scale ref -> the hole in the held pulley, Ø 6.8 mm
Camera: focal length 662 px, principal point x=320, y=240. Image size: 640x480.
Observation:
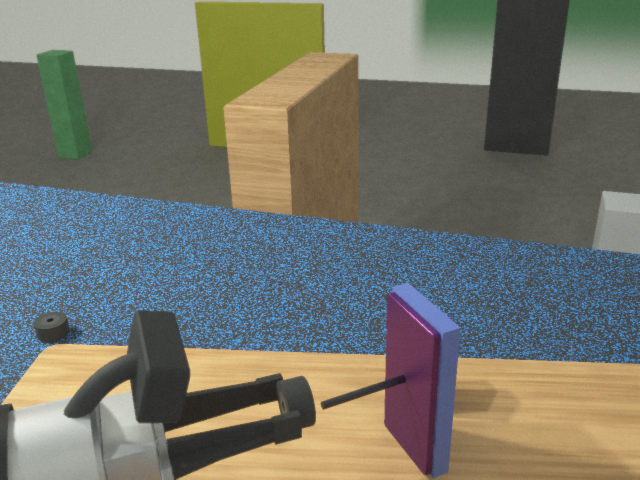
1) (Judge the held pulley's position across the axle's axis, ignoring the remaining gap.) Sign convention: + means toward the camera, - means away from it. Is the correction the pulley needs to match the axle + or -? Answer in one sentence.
The correction is -.
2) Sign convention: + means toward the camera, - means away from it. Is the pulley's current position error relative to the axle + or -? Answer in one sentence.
The error is +.
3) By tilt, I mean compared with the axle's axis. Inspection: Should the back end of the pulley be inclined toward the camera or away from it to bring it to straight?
The back end should be inclined 4° toward the camera.
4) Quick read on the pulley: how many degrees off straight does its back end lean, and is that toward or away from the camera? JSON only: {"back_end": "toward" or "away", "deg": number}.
{"back_end": "away", "deg": 4}
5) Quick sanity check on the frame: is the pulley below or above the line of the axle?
Above
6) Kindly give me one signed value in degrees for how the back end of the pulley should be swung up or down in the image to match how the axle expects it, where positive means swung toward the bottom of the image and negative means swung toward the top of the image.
+4°
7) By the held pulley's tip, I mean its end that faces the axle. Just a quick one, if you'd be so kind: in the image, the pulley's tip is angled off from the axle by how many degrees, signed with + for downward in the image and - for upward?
+4°
